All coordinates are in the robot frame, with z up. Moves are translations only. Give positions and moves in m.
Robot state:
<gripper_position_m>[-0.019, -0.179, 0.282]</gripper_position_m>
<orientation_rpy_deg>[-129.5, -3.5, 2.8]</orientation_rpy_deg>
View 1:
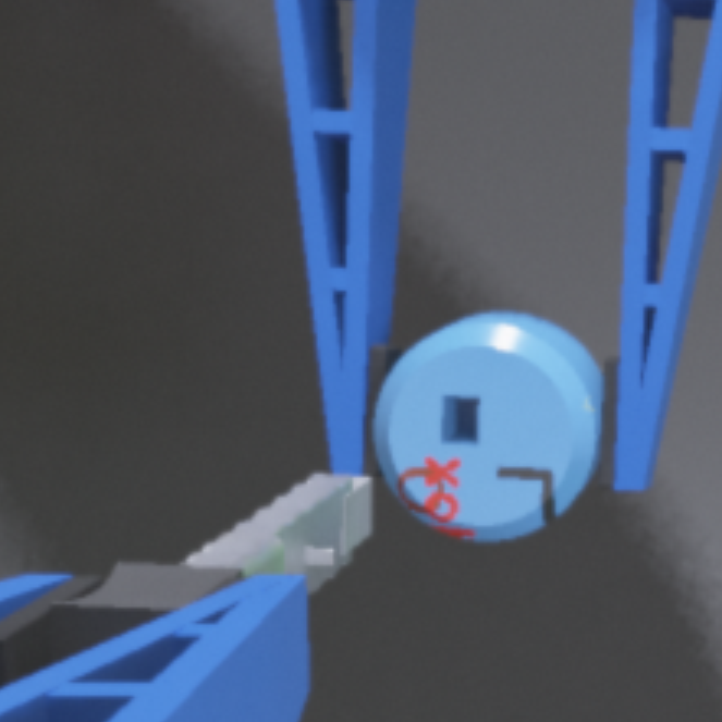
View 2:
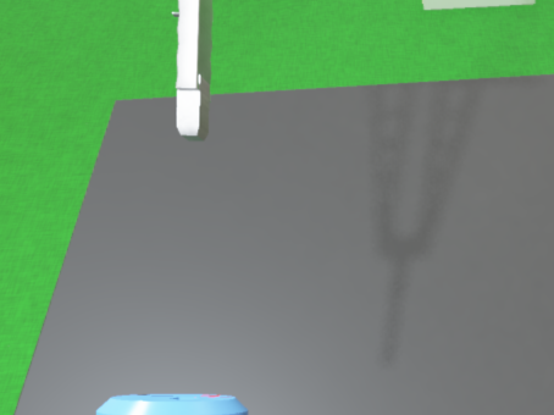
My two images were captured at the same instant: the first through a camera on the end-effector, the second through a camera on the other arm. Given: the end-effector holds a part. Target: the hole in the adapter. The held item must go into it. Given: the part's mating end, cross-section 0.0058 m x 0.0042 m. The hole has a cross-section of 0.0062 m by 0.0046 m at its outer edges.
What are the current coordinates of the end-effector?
[-0.019, -0.179, 0.282]

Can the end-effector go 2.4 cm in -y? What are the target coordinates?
[-0.019, -0.203, 0.282]

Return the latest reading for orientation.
[-129.5, -3.5, 2.8]
